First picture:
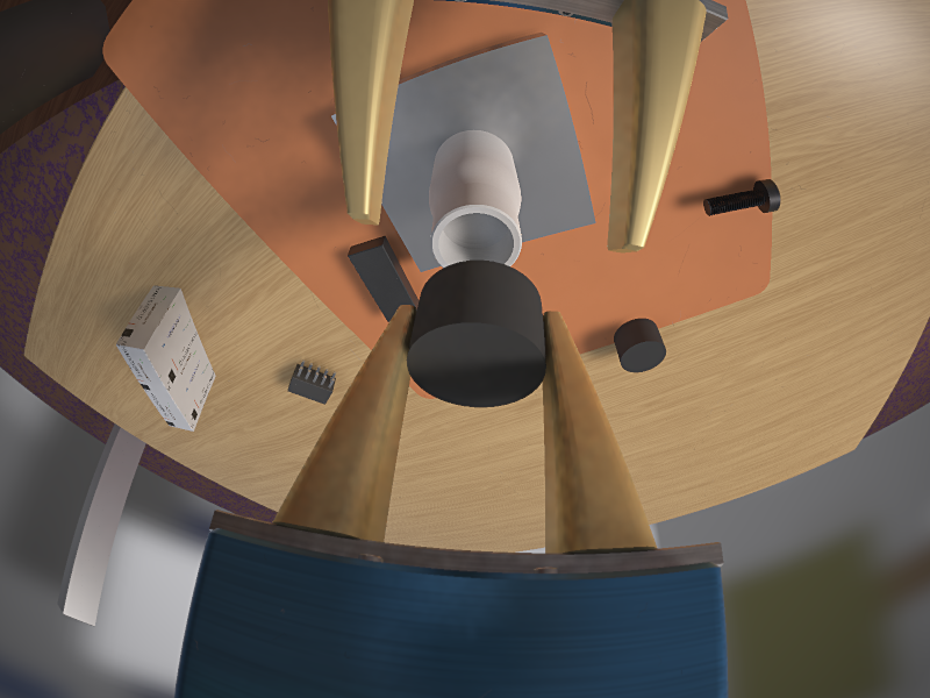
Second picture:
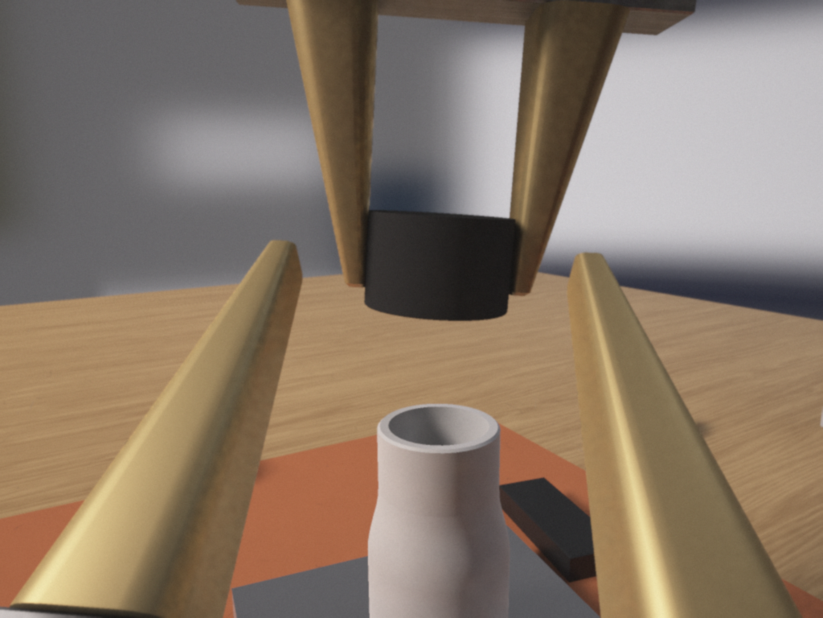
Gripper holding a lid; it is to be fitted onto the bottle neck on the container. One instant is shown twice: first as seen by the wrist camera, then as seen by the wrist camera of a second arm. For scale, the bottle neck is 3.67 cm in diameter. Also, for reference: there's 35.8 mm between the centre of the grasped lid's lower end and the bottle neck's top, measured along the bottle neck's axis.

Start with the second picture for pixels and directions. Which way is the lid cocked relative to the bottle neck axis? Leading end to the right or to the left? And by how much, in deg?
Left, 3.8°

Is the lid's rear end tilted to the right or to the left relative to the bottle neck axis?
Right

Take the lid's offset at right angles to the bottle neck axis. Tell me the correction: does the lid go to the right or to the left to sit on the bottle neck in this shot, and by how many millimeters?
To the right, 0.9 millimeters

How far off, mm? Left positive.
0.9 mm

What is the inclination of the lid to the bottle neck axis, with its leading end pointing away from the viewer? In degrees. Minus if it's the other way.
-1.5

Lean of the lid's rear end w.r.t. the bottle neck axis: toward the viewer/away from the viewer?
Away
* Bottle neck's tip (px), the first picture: (476, 245)
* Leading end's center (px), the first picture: (480, 307)
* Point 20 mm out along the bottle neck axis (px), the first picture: (477, 276)
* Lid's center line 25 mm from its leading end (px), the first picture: (476, 367)
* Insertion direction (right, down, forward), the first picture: [0.01, -0.76, 0.65]
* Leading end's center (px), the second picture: (435, 306)
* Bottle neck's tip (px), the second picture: (438, 424)
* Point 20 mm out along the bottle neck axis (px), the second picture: (438, 360)
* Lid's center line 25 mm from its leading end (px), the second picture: (441, 219)
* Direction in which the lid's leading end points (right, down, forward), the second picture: [-0.06, 0.98, 0.18]
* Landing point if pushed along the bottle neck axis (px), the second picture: (435, 423)
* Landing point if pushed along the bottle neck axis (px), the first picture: (478, 246)
